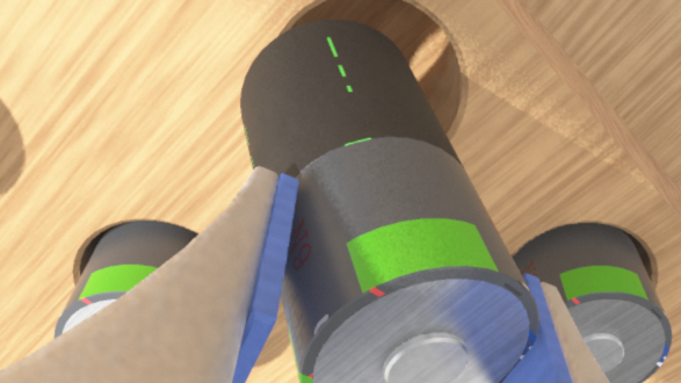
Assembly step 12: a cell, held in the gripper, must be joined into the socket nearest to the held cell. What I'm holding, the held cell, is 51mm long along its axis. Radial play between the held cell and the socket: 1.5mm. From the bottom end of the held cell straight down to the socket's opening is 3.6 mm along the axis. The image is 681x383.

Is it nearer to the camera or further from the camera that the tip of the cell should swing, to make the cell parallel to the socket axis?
further
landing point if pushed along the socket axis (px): [330, 91]
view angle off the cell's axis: 33°
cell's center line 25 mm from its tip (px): [368, 207]
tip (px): [329, 101]
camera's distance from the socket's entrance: 11.5 cm
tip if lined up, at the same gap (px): [367, 102]
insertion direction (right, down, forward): [-0.04, -0.63, 0.77]
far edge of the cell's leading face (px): [321, 172]

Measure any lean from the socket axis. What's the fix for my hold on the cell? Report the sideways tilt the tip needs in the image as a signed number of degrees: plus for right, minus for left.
15°

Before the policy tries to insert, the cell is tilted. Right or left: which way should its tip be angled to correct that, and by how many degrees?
Right, 15 degrees
